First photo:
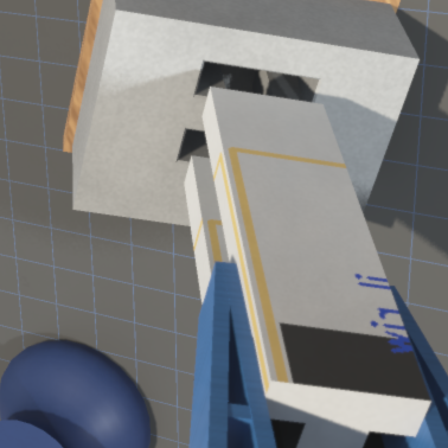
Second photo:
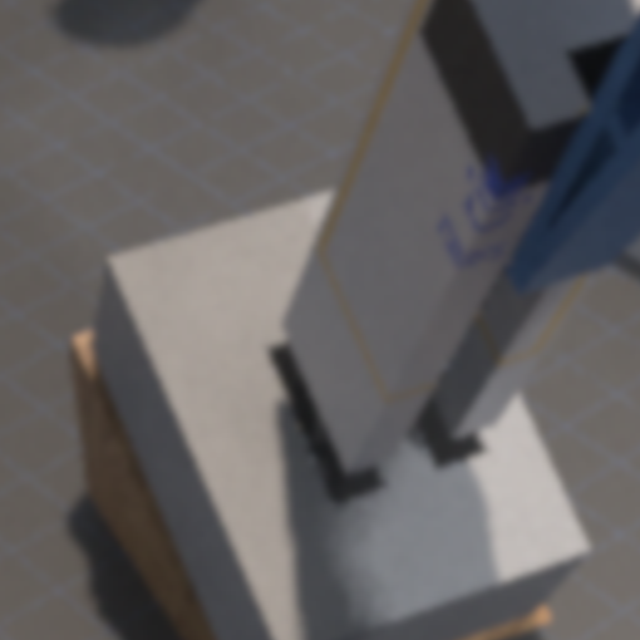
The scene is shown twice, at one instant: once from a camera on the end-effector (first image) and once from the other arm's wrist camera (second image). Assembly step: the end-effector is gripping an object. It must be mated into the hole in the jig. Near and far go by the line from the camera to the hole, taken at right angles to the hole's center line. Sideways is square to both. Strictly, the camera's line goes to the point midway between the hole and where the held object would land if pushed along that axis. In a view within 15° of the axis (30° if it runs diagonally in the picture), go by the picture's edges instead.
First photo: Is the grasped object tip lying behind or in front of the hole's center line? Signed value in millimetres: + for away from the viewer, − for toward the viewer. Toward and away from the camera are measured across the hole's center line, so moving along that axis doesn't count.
+0.2

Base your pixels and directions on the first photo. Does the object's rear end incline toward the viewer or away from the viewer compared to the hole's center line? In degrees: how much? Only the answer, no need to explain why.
0 deg

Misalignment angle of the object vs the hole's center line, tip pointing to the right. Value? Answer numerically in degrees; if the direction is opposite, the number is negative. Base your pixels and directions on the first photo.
0

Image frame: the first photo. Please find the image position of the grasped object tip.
(252, 144)

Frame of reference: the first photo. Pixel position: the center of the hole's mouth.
(247, 121)

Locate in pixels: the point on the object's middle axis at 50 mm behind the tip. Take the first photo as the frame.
(305, 357)

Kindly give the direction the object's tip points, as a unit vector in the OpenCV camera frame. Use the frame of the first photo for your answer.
[-0.02, -0.52, 0.86]

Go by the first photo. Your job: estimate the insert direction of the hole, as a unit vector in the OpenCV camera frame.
[-0.02, -0.52, 0.85]

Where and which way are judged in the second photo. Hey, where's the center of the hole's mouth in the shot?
(377, 401)

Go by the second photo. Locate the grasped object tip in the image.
(389, 374)

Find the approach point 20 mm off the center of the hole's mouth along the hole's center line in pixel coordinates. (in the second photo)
(422, 315)

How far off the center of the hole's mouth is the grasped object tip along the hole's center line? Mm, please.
6.6 mm

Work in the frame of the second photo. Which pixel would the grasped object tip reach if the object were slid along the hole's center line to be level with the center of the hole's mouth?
(375, 401)

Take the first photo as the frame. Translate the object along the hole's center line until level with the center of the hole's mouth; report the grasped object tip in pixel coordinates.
(247, 123)
